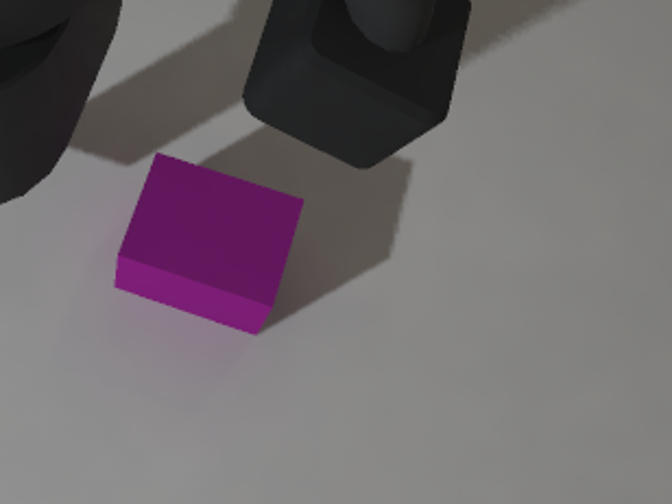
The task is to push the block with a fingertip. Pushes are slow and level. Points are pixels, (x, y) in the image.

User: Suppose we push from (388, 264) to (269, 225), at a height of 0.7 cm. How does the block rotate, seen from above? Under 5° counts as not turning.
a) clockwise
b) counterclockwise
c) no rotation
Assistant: b
